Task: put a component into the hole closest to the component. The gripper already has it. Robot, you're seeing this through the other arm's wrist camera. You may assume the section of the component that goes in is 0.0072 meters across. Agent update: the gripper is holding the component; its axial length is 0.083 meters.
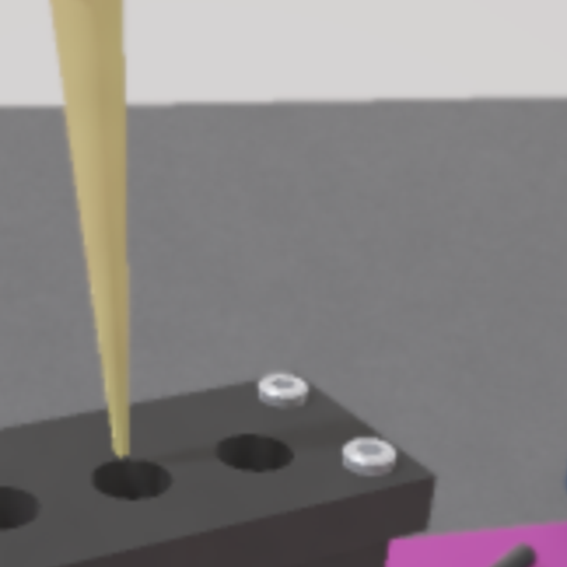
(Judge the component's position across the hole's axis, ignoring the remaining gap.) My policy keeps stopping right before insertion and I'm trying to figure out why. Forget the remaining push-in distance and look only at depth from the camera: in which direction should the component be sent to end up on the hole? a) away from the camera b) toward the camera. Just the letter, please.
b

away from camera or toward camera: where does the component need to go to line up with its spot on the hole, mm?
toward camera, 2.9 mm

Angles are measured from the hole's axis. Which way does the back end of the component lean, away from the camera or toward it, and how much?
Away from the camera, 6 degrees.

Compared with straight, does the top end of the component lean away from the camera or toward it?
away

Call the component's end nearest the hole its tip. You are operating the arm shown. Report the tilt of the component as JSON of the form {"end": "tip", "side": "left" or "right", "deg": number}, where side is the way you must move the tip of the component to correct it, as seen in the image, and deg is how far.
{"end": "tip", "side": "left", "deg": 5}

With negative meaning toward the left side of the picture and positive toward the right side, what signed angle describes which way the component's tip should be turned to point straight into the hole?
-5°

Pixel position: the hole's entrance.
x=131, y=479

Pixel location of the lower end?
x=121, y=453

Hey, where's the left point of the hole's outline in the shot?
x=90, y=477

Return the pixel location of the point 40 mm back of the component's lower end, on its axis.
x=92, y=65

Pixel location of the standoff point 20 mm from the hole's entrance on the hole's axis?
x=136, y=304

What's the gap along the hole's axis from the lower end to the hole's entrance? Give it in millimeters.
1.5 mm

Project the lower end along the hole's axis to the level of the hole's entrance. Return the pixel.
x=121, y=465

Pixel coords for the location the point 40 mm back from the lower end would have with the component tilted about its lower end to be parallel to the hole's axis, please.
x=130, y=72

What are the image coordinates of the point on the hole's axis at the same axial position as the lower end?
x=131, y=466
